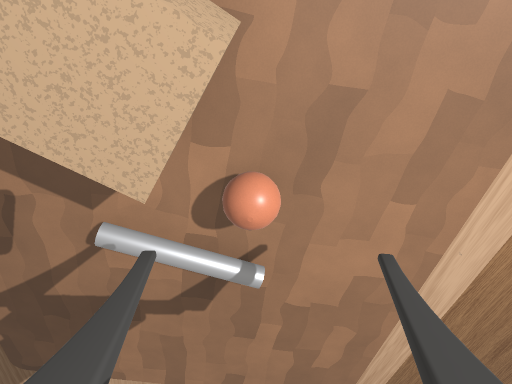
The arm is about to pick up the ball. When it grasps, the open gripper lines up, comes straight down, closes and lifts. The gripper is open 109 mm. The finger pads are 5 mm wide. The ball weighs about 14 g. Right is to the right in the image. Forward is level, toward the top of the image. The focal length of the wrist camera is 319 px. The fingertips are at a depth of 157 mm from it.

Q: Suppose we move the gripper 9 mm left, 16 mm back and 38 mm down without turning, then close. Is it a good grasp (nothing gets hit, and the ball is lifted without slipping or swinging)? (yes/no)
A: no

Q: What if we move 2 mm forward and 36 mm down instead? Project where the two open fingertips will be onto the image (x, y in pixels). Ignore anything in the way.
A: (173, 206) and (360, 208)

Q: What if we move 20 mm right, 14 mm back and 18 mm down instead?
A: (203, 249) and (398, 252)
